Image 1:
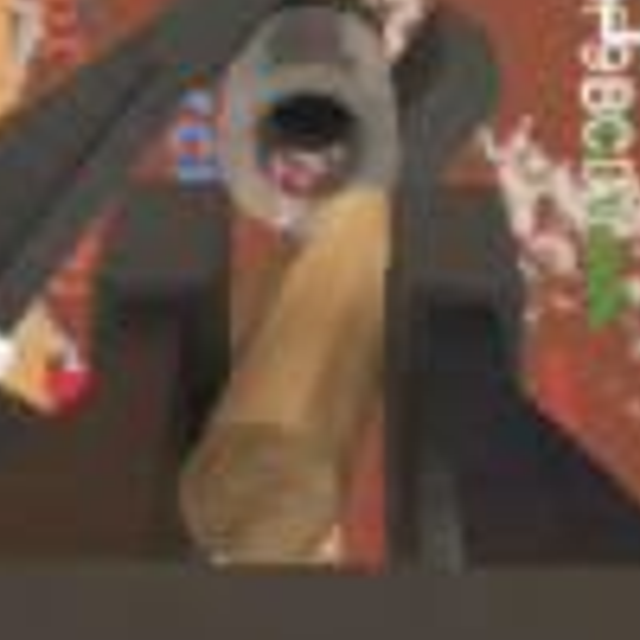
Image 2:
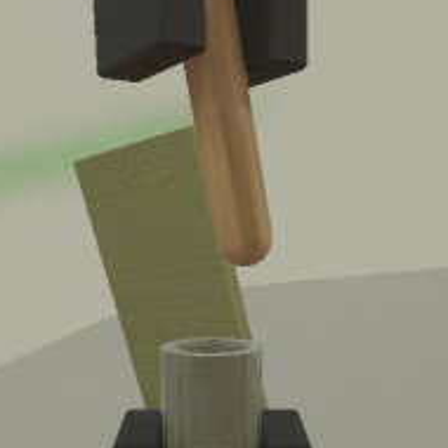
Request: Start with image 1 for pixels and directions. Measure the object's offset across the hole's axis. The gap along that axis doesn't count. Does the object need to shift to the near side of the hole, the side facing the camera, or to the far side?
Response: near
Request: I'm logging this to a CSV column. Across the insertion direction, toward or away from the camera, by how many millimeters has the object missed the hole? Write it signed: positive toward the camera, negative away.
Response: -2.1
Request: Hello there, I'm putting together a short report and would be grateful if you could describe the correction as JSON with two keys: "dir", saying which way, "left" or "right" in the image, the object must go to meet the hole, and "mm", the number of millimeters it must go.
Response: {"dir": "left", "mm": 4.6}
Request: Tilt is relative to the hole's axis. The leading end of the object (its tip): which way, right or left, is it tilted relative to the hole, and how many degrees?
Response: Right, 8.0°
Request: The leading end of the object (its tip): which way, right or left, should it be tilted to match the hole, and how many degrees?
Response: Left, 8.0°
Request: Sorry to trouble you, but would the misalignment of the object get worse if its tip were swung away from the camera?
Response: Yes
